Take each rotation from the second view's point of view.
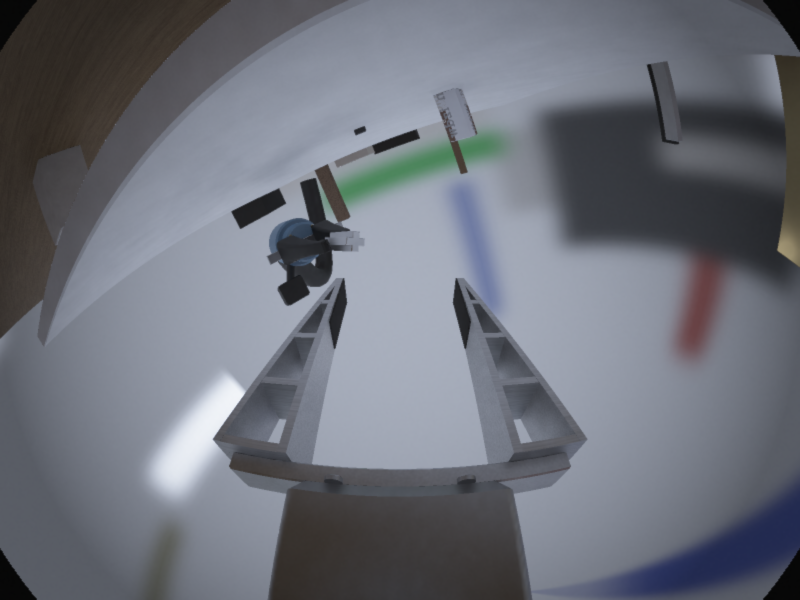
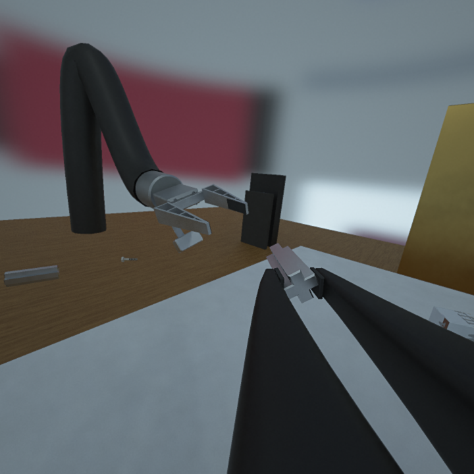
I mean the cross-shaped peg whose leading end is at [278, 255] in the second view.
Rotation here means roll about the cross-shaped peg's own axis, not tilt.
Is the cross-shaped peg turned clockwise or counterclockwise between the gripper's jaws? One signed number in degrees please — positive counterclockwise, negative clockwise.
27.7
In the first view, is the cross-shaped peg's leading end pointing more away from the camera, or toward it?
Toward
